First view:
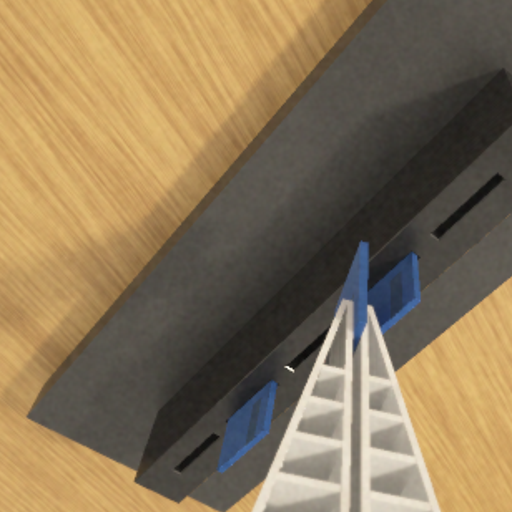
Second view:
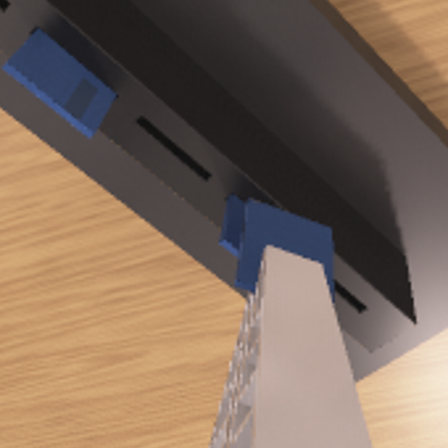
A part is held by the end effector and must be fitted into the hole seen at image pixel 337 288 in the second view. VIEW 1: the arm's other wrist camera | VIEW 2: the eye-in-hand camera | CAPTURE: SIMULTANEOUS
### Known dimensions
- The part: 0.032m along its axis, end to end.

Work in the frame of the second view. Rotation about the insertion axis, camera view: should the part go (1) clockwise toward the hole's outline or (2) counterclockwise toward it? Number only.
1

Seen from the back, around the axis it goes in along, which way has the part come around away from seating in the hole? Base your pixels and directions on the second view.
Counterclockwise

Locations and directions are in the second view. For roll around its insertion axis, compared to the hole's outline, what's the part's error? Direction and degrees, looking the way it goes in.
Counterclockwise 23°

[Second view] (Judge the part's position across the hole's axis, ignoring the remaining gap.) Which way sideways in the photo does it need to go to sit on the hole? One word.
right

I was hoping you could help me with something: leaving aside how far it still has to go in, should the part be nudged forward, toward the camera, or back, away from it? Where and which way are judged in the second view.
back
